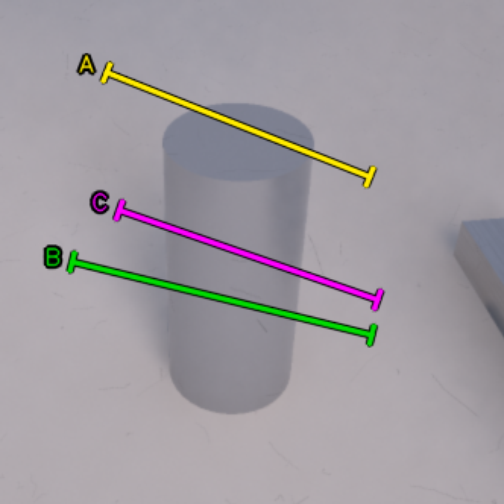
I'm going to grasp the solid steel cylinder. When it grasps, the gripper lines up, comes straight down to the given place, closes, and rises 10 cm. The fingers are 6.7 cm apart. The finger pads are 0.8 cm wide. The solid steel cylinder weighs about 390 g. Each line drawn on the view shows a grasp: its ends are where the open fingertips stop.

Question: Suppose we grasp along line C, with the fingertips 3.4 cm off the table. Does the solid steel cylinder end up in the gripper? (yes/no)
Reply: yes
